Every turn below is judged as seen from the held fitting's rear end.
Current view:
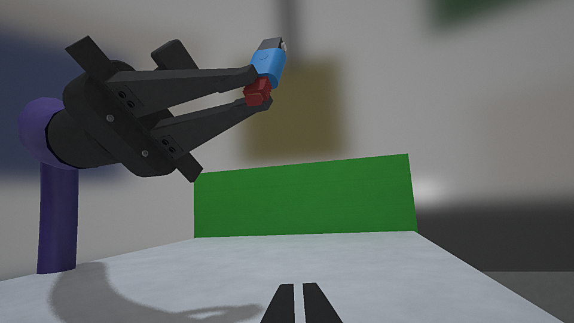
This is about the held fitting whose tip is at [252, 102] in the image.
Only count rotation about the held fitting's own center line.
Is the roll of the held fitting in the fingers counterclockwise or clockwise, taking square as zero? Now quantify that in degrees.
counterclockwise, 12 deg
